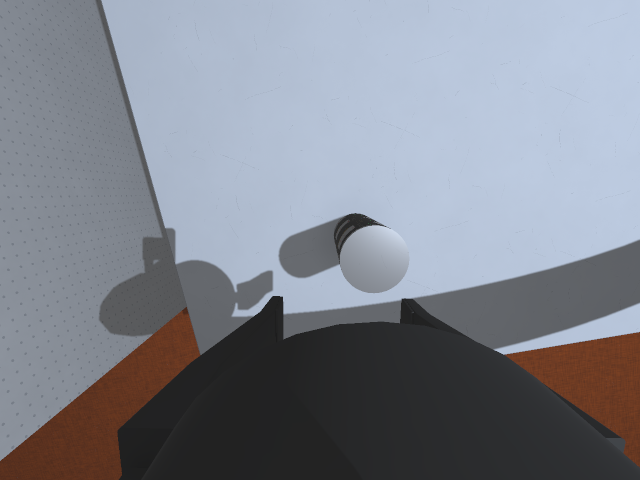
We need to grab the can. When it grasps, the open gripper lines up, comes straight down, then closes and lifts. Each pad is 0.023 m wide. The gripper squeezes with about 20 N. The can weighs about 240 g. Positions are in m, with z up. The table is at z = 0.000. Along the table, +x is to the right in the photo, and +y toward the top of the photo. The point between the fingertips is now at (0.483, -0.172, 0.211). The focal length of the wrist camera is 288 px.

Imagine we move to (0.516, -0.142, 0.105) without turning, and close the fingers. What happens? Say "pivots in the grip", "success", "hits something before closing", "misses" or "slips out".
success
